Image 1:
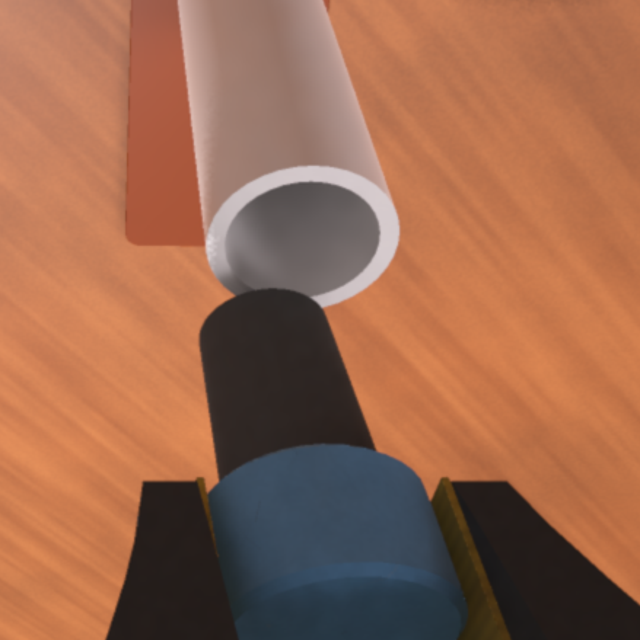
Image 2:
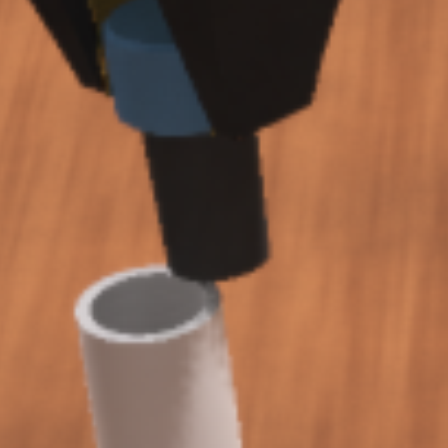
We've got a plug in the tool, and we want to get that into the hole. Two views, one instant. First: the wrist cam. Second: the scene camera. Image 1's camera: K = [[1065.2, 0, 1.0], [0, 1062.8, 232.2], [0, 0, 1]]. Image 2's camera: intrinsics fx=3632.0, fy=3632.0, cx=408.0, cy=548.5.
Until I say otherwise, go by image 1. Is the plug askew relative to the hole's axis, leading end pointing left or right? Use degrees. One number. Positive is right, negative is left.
-4

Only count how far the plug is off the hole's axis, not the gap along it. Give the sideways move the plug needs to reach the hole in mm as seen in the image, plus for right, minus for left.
+7.2 mm

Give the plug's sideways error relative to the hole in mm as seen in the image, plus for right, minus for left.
-7.2 mm

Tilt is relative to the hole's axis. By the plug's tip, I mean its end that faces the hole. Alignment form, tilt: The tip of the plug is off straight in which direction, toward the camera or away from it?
The tip is off straight by 3° toward the camera.

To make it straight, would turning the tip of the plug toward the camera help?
No

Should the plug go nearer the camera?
Yes

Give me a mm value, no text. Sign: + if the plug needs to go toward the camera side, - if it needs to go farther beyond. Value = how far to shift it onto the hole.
11.9

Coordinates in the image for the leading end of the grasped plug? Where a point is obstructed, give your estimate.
(262, 334)

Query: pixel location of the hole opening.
(301, 242)

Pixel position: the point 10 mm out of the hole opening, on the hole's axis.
(312, 293)

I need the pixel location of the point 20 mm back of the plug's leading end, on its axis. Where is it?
(293, 452)

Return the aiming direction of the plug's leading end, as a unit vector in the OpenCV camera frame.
[0.00, -0.66, 0.75]

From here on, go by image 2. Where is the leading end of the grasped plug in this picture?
(219, 258)

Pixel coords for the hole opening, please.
(148, 303)

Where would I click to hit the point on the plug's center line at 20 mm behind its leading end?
(202, 150)

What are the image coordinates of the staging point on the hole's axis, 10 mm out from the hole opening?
(140, 252)

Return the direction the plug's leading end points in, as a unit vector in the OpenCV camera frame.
[0.11, 0.86, 0.50]

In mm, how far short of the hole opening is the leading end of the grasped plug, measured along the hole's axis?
3.7 mm

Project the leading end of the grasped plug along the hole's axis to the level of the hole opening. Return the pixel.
(221, 277)

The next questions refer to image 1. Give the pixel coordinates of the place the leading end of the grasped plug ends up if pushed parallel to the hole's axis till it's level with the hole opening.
(259, 315)
